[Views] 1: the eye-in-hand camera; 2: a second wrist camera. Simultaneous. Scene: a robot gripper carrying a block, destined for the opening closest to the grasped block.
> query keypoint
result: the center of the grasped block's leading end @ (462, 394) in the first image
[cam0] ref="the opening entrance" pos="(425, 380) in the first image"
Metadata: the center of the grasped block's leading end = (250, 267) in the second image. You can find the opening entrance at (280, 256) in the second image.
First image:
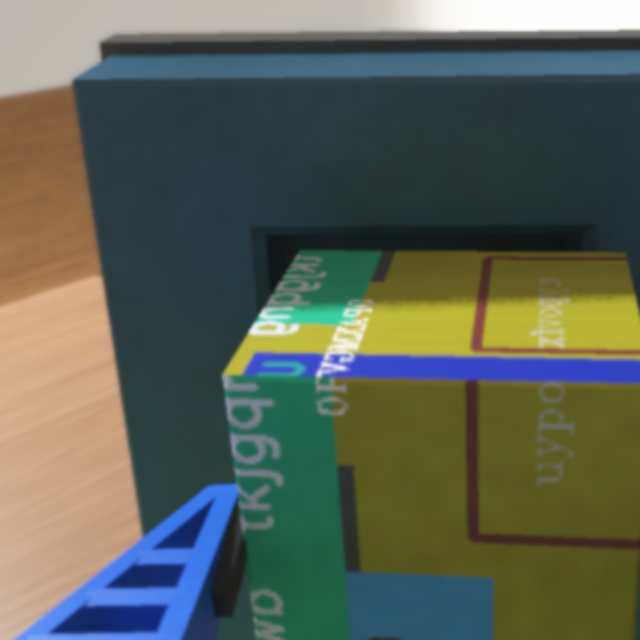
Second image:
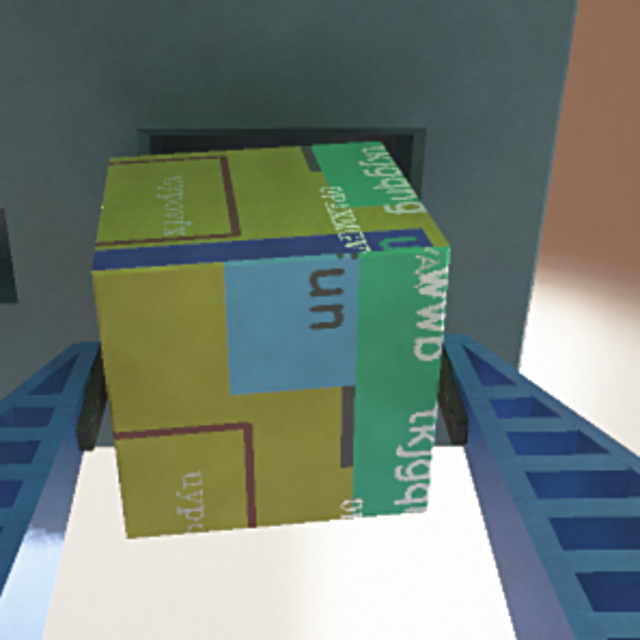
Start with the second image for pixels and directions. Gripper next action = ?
Tilt the block's rear end 6 degrees left, pivoting on its leading end. Shift the block 6.2 mm right. Then slide it straight in.
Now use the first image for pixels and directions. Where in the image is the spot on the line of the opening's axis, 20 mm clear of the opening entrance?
(424, 440)
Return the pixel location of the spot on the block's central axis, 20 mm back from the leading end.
(452, 457)
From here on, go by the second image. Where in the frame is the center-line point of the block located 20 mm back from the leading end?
(260, 320)
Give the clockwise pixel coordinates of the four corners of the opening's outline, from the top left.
(148, 139), (415, 137), (397, 360), (162, 360)
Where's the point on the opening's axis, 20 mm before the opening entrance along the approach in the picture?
(283, 306)
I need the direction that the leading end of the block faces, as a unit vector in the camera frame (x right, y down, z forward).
[-0.08, -0.43, 0.90]
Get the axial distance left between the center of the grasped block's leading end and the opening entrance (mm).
4.8
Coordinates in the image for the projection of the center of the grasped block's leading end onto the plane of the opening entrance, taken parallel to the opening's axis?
(250, 255)
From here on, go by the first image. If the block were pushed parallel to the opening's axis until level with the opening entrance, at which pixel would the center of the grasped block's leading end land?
(461, 380)
